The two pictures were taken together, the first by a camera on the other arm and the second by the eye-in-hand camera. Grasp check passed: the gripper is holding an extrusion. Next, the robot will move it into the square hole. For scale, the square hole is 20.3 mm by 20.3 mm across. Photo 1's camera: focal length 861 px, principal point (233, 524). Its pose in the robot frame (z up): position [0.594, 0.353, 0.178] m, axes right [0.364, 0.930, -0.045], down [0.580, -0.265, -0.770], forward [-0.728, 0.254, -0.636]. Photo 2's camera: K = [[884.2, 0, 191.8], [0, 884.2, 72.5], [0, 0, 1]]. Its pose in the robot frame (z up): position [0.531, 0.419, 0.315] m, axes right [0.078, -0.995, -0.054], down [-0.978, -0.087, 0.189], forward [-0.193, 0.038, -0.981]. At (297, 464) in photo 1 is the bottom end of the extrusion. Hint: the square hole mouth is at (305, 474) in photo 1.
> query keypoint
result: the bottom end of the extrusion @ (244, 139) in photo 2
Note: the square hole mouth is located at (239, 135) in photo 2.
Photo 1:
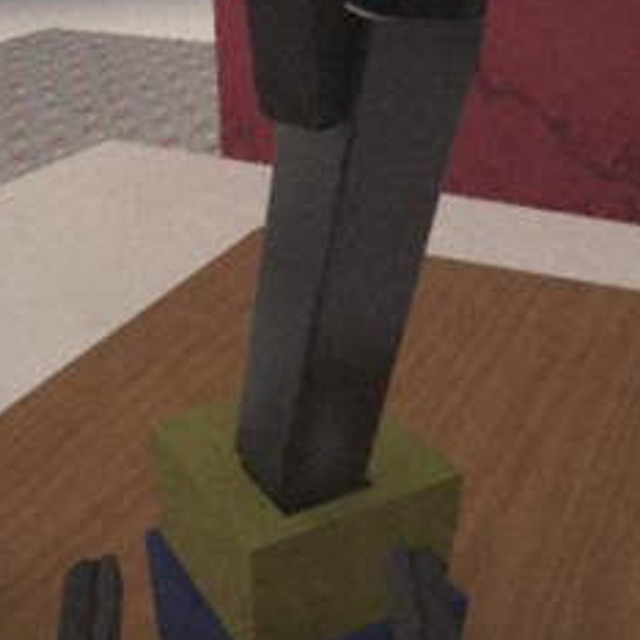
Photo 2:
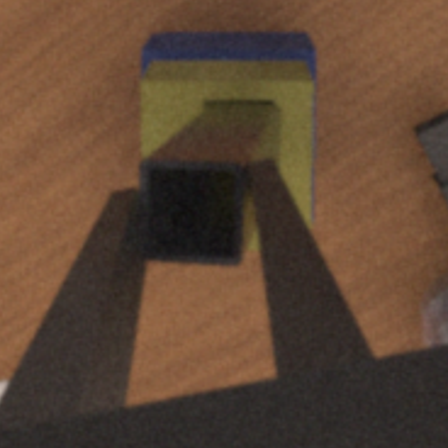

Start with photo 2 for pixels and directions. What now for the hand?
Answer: Swing the extrusion's tail end 7.6° right and 5.1° down in the image, pivoting on its leading end. Move the extrusion 1.4 mm left and 0.5 mm up in the image. Then slide it straight in.

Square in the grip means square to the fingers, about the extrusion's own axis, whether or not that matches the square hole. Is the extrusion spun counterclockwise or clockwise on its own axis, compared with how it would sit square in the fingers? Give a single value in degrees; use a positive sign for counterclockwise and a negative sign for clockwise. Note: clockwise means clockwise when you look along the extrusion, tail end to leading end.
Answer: -12.8
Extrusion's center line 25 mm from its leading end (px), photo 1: (320, 354)
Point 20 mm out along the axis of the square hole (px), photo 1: (306, 387)
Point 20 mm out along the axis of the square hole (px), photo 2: (239, 155)
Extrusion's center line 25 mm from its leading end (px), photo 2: (231, 156)
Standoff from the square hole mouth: 2.5 mm
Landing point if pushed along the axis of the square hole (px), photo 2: (244, 137)
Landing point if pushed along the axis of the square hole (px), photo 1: (297, 474)

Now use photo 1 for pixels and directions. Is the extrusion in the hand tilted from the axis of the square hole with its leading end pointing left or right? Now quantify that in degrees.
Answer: 9.1° left

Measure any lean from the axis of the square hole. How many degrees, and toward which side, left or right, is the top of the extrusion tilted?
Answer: 9.1 degrees, right
